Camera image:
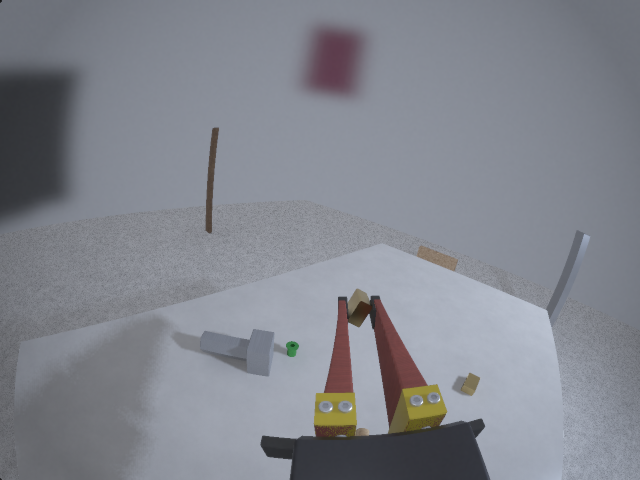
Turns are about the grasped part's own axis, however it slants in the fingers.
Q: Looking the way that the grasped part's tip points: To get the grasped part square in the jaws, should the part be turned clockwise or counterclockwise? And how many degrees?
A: counterclockwise, 30°
